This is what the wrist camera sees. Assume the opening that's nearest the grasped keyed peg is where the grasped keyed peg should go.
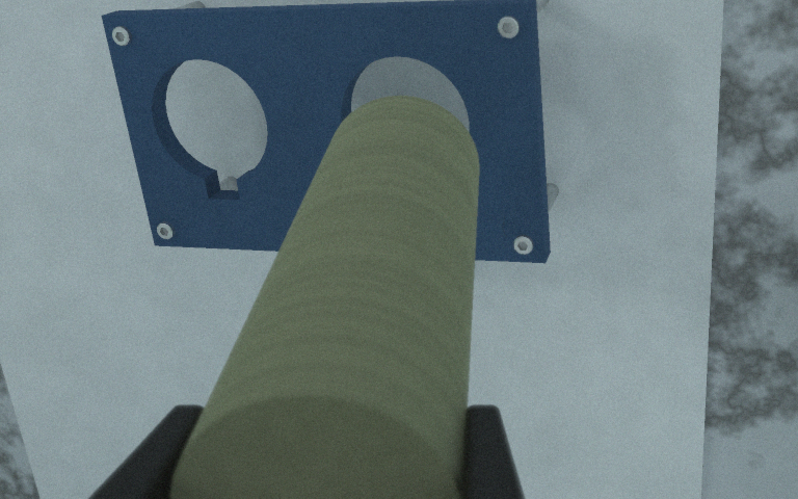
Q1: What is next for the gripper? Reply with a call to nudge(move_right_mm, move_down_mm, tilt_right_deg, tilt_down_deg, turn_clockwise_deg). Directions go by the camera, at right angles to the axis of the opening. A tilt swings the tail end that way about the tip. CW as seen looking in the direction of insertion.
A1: nudge(-11.5, 0.9, -14, -2, -4)
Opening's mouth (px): (404,123)
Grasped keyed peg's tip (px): (403,167)
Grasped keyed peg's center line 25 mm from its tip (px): (391,217)
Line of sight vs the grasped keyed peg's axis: 23.5 degrees
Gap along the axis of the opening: 32.6 mm
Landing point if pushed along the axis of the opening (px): (446,123)
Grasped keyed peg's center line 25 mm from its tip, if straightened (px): (360,212)
